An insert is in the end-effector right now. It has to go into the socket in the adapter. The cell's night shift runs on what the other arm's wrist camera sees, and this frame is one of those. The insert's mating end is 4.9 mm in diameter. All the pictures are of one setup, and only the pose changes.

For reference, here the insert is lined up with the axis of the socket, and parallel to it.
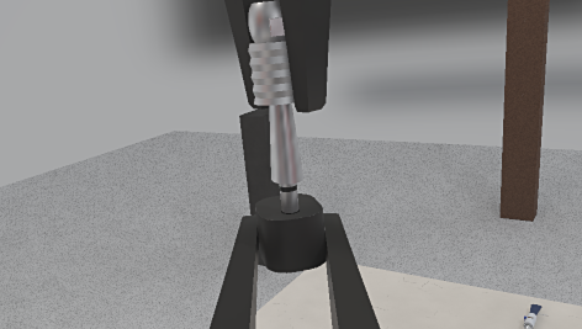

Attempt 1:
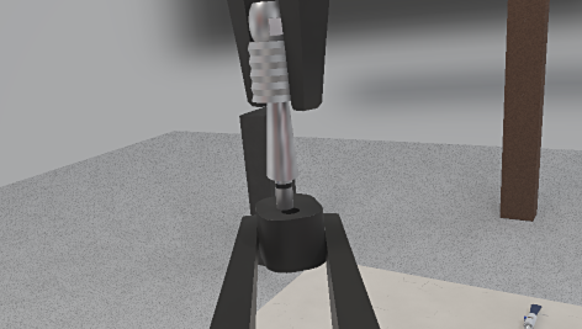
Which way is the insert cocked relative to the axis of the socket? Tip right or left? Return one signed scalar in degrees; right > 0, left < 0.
-2

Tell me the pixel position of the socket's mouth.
(290, 210)

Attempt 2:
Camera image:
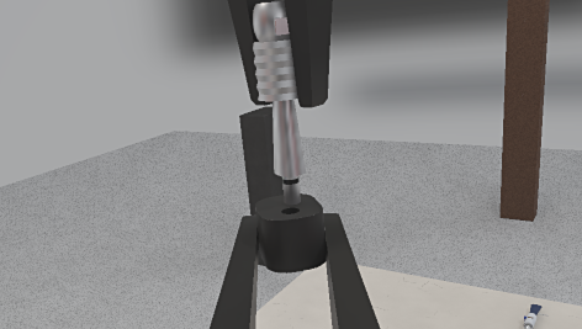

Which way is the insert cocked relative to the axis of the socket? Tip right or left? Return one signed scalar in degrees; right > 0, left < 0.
0

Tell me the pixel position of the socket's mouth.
(290, 210)

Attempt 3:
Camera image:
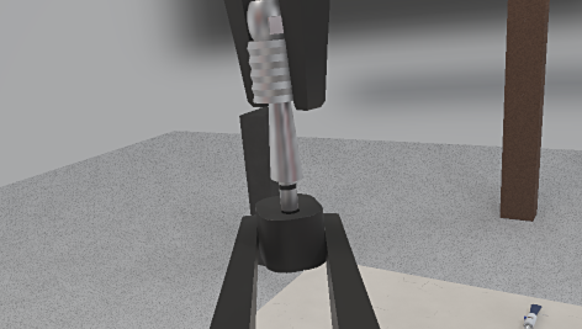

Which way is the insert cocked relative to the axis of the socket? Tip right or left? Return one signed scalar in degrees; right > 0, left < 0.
0

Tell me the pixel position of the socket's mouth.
(290, 210)

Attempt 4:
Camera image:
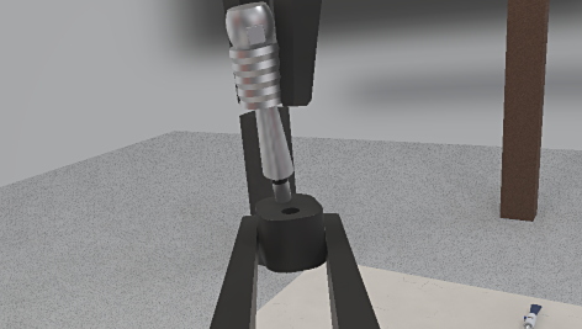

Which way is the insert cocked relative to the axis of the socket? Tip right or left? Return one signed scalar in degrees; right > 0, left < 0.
5

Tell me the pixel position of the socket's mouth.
(290, 210)

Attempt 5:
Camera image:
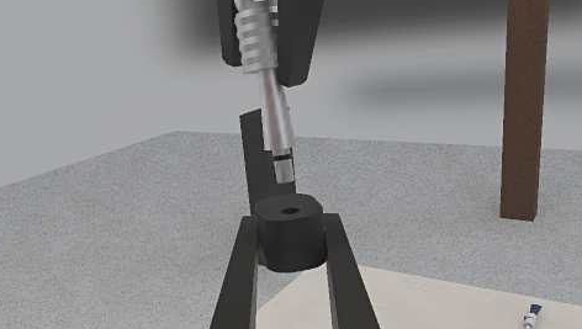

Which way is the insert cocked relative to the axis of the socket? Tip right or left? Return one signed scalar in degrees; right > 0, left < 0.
3

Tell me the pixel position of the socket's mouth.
(290, 210)
